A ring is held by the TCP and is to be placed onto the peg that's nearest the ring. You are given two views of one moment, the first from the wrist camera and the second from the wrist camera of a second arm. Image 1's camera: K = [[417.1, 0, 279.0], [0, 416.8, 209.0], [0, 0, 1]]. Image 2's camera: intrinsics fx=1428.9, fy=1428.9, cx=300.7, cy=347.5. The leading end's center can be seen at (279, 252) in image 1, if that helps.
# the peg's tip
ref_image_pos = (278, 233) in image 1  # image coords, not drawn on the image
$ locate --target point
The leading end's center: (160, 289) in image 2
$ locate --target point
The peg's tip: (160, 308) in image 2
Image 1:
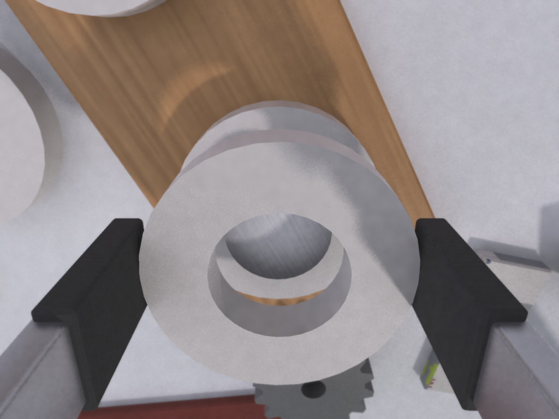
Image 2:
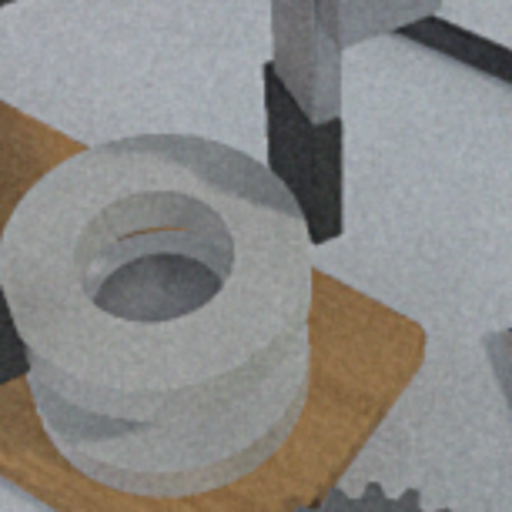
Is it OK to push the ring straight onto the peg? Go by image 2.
Yes. It's lined up and straight, so push it straight on.
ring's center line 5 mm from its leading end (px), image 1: (279, 266)
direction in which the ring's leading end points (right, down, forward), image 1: [0.00, -0.39, 0.92]
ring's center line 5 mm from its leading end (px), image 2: (156, 270)
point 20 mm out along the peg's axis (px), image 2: (146, 233)
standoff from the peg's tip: 6.4 mm
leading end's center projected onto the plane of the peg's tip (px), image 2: (164, 312)
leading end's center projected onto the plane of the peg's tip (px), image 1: (279, 237)
